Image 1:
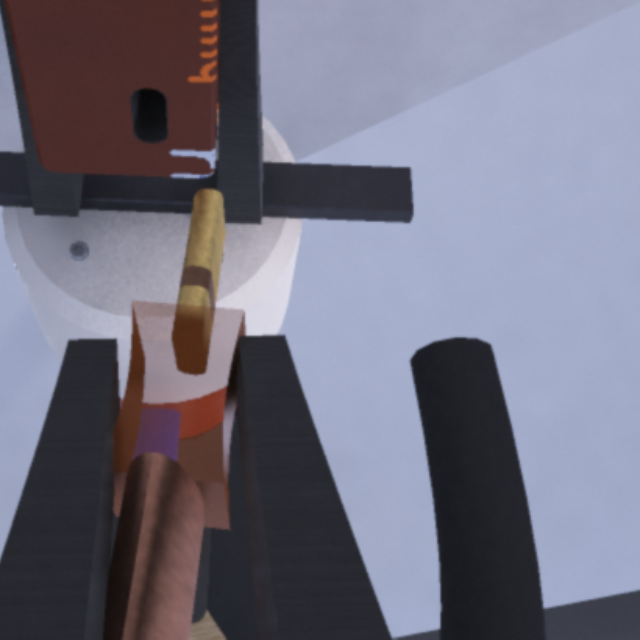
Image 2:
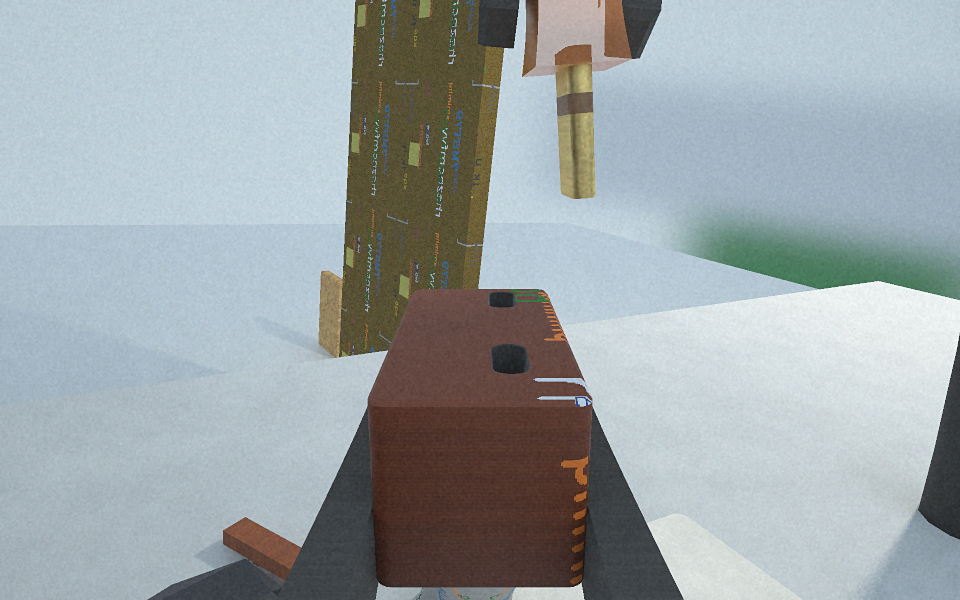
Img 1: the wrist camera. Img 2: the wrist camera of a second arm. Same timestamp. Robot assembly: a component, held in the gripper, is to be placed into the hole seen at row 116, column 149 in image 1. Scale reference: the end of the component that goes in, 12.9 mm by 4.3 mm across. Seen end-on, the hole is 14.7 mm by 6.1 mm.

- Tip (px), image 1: (211, 212)
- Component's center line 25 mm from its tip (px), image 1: (188, 356)
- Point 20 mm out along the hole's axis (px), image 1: (139, 205)
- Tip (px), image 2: (577, 195)
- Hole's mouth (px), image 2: (509, 357)
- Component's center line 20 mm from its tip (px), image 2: (573, 78)
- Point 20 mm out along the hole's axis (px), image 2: (511, 246)
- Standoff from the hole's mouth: 27.8 mm
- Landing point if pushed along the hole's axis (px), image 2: (571, 340)
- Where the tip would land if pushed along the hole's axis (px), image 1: (218, 83)

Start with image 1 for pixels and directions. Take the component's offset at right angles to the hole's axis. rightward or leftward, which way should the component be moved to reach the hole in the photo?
leftward

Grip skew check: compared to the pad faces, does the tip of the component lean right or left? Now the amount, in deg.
9.2° right

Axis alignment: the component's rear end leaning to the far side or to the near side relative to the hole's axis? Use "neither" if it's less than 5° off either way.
neither

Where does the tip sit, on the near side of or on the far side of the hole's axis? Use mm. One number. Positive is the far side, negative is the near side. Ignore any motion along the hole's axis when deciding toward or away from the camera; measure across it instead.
-10.4

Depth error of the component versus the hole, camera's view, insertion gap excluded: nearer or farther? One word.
nearer

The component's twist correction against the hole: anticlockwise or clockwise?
The twist correction is clockwise.

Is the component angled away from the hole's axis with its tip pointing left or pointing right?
Right

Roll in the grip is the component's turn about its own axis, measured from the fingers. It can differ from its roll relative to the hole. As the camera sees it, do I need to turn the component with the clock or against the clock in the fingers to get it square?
with

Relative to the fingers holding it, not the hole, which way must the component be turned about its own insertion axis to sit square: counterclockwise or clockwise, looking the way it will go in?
Clockwise
